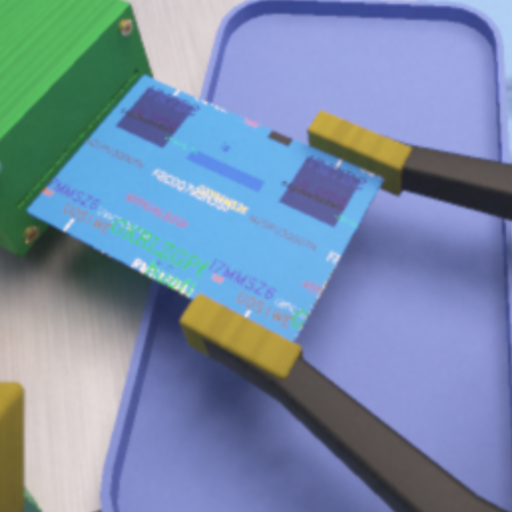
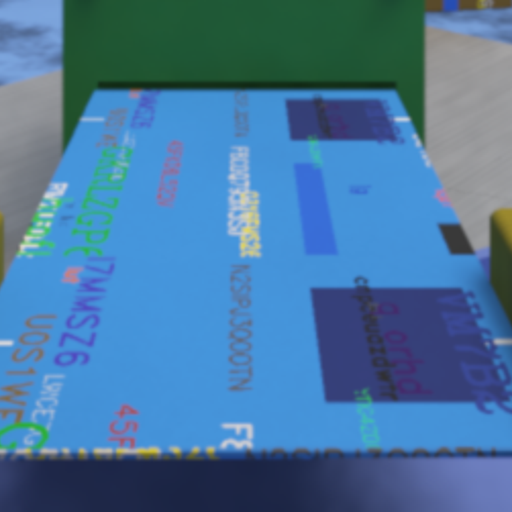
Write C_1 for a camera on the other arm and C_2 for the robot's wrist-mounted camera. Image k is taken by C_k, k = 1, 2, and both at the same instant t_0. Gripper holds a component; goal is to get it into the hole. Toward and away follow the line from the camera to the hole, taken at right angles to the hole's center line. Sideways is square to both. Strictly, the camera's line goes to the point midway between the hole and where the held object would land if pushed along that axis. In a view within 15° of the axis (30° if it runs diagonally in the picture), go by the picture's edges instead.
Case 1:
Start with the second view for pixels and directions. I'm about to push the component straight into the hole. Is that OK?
Yes. It's lined up and straight, so push it straight in.
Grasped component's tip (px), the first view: [89, 138]
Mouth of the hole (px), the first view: [81, 134]
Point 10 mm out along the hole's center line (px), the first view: [107, 146]
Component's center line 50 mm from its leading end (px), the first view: [228, 204]
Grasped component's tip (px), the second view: [244, 92]
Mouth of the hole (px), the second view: [246, 86]
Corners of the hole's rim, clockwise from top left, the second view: [101, 82], [390, 82], [390, 90], [101, 90]
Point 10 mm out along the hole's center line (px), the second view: [246, 106]
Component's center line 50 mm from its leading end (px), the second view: [245, 234]
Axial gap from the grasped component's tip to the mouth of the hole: 3.2 mm
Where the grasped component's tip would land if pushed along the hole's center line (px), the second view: [245, 86]
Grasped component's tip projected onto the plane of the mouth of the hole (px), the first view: [80, 134]

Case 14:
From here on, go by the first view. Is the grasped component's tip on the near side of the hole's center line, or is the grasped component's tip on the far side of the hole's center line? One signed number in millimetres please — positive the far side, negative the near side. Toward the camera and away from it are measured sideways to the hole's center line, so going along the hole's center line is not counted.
-0.1
